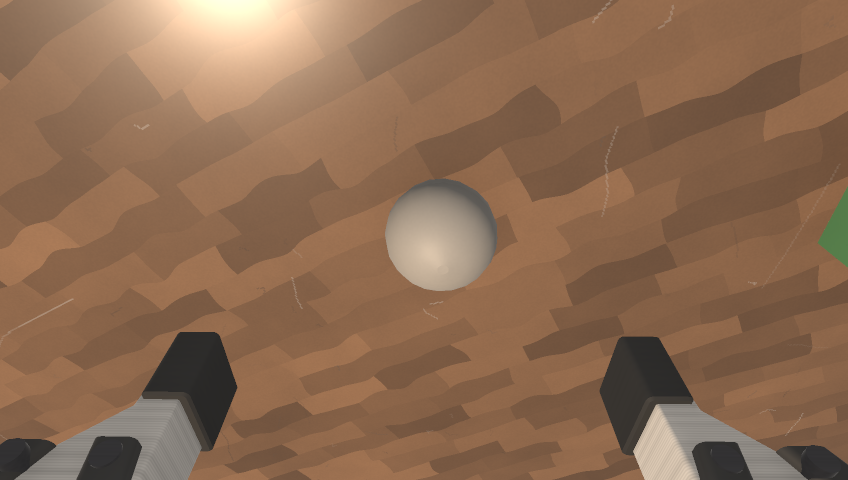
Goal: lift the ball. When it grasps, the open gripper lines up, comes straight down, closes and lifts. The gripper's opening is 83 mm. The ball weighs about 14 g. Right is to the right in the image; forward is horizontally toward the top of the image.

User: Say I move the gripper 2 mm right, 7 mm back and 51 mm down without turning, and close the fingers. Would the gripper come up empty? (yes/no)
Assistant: no
